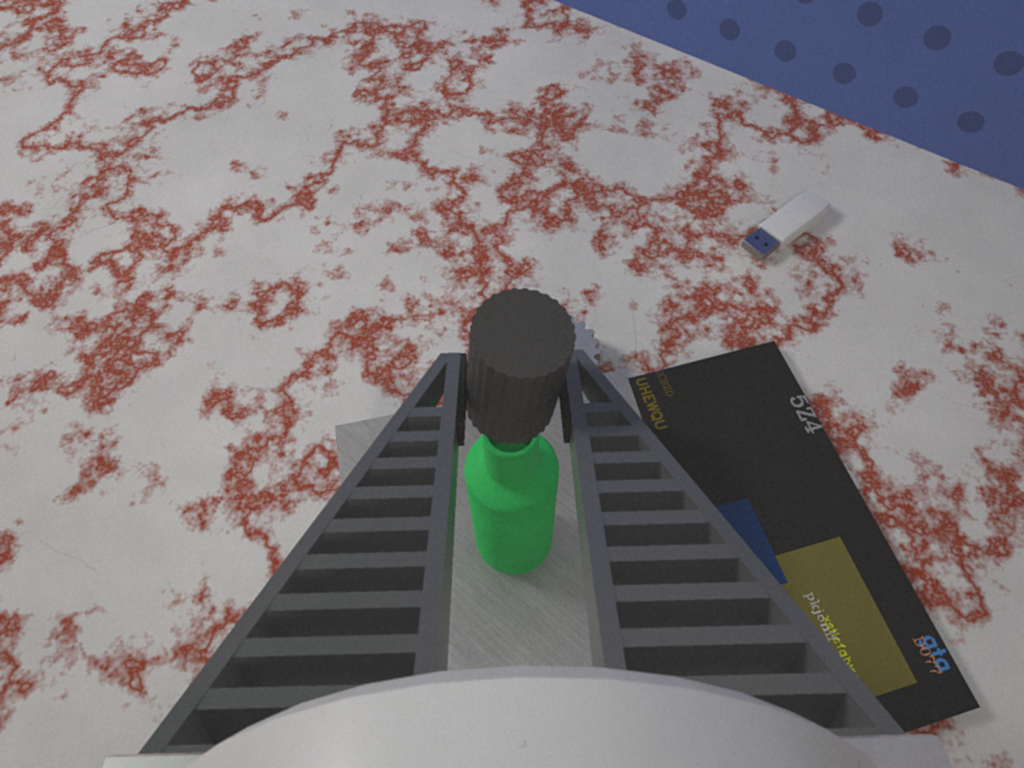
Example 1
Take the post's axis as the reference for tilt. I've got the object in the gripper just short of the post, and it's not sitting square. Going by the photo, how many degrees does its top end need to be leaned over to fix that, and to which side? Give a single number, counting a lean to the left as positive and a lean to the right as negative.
6°

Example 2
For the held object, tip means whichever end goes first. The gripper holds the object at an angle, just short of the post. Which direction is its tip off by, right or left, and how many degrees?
Left, 6 degrees

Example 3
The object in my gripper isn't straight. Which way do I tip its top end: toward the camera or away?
Away from the camera.

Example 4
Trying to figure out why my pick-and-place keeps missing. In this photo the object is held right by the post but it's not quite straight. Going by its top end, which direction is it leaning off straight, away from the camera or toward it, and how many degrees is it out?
Toward the camera, 3°
